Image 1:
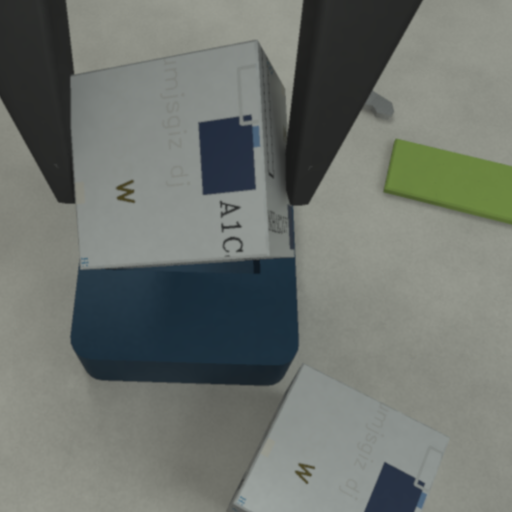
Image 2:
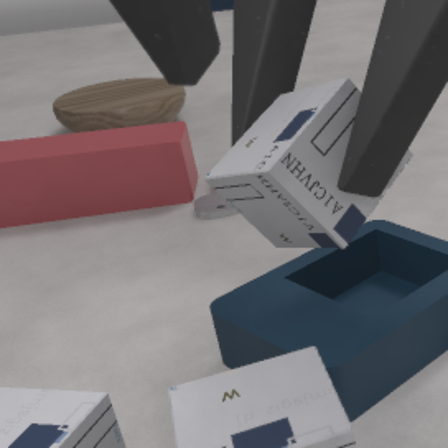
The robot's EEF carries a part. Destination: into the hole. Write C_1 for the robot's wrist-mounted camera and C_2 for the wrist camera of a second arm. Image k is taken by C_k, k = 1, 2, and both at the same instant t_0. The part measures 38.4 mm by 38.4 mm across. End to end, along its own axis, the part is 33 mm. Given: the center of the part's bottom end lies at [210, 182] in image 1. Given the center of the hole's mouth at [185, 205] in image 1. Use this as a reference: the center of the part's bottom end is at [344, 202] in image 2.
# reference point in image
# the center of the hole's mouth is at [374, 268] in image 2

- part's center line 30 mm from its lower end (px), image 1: [166, 163]
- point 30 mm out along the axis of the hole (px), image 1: [184, 142]
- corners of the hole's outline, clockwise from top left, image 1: [117, 143], [258, 146], [260, 273], [105, 269]
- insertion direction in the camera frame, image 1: [0.01, 0.39, 0.92]
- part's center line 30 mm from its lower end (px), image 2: [280, 134]
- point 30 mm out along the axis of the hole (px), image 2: [364, 192]
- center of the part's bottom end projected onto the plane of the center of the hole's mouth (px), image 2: [357, 292]
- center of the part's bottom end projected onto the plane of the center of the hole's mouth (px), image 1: [206, 248]

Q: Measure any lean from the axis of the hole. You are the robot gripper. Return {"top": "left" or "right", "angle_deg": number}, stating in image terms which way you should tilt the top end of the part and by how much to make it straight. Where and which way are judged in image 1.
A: {"top": "right", "angle_deg": 18}

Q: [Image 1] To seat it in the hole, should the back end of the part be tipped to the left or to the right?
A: right

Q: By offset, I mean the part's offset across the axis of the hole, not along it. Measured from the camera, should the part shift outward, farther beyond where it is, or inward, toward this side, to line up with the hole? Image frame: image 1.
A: Outward

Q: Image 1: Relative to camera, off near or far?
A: Near

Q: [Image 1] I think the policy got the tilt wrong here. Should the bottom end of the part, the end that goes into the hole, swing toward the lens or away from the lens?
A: toward

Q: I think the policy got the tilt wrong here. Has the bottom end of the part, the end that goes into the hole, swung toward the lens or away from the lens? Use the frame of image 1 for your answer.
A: away

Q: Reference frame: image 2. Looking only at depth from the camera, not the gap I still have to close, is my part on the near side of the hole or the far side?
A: It's on the near side.

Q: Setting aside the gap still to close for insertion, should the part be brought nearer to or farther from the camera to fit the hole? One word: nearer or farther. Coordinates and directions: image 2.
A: farther
